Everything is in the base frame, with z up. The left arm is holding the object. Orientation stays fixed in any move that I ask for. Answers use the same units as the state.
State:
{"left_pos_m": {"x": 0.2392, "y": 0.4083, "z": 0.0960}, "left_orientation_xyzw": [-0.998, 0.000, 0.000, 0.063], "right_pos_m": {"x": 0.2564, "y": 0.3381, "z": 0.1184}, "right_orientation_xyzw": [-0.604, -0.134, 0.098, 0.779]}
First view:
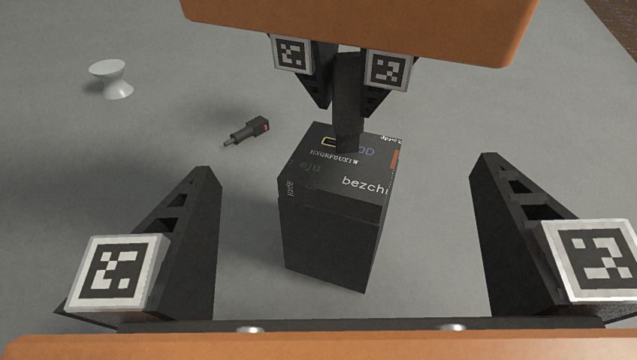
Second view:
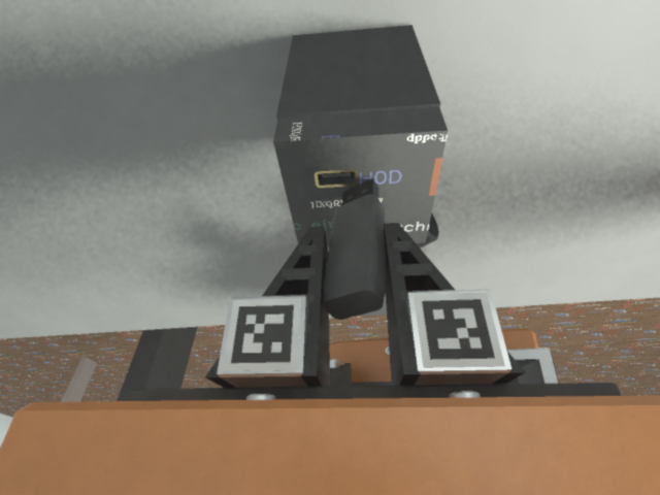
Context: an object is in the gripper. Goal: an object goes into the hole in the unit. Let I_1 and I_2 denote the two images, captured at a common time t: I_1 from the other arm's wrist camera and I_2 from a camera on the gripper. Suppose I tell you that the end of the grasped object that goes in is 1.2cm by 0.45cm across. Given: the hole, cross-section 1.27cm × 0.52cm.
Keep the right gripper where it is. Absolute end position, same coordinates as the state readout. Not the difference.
{"x": 0.2564, "y": 0.3381, "z": 0.1184}

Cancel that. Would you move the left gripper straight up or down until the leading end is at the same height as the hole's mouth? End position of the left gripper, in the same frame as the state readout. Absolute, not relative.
{"x": 0.2392, "y": 0.4083, "z": 0.0955}
